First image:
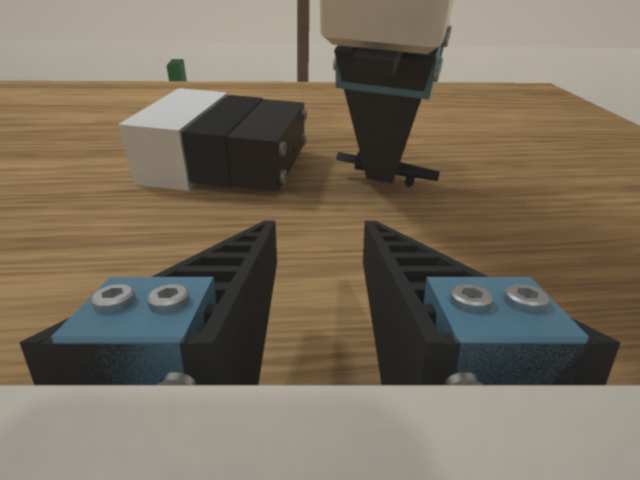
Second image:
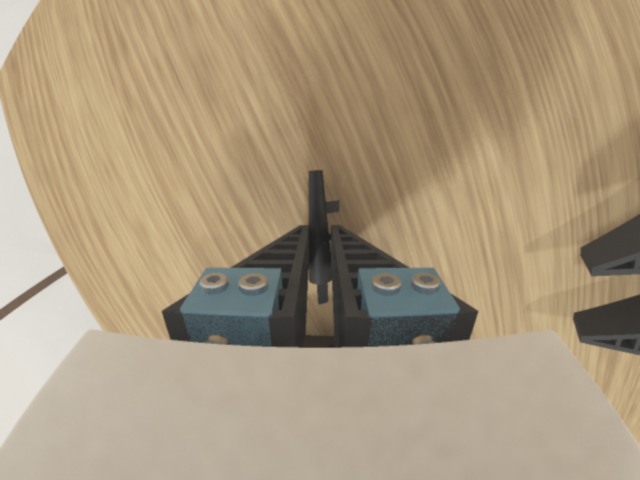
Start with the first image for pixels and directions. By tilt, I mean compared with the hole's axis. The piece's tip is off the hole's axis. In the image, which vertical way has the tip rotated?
Up
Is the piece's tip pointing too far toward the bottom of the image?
No
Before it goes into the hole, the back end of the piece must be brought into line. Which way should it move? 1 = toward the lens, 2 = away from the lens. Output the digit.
2
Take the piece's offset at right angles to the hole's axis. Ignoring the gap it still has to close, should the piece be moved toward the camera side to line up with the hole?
Yes
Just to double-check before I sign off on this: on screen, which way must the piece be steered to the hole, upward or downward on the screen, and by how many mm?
Upward, 0.8 mm
